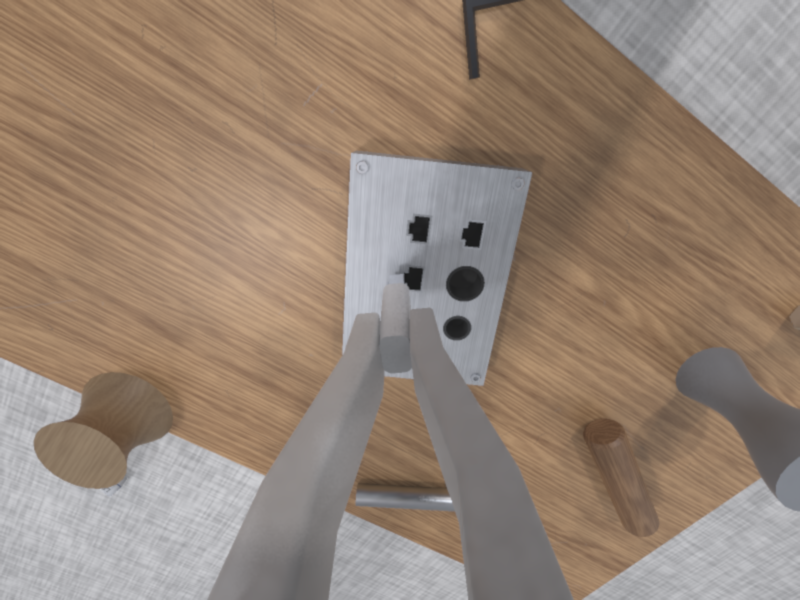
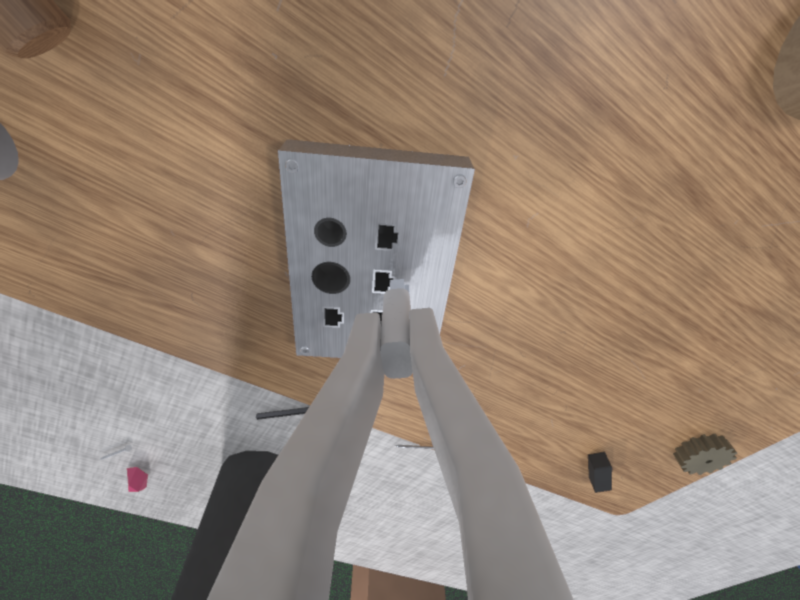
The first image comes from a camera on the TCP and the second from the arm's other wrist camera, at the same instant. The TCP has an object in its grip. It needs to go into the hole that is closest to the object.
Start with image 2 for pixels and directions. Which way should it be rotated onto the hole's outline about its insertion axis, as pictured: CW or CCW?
CW
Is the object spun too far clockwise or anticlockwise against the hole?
anticlockwise
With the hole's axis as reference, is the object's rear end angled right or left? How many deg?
1° left
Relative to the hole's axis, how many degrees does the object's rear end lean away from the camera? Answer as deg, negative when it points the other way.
-6
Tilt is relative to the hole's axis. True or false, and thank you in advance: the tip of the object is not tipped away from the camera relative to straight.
False
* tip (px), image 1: (397, 284)
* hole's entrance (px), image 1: (414, 279)
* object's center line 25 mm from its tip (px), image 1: (397, 312)
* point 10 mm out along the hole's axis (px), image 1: (415, 286)
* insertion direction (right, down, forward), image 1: [0.03, -0.42, 0.91]
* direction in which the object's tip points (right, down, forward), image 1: [0.01, -0.51, 0.86]
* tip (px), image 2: (398, 289)
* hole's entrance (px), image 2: (381, 282)
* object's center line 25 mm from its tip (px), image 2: (397, 317)
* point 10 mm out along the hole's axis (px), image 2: (381, 293)
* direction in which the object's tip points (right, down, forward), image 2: [0.01, -0.51, 0.86]
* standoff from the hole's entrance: 7 mm
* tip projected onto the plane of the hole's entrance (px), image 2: (398, 281)
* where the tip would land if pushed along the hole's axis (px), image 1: (398, 279)
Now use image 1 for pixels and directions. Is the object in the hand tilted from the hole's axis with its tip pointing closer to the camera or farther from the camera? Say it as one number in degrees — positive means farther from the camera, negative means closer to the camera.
-6
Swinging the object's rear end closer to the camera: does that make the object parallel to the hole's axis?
yes
